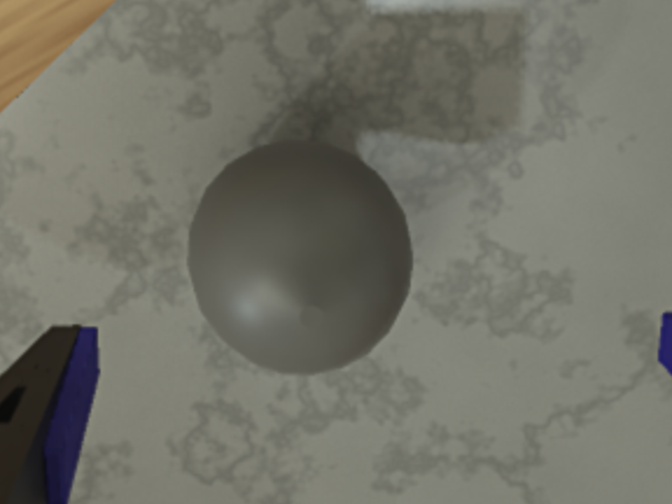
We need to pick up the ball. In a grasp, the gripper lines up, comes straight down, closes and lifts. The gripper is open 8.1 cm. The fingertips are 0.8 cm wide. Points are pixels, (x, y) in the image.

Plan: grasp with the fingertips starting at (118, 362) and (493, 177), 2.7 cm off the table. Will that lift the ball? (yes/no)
yes
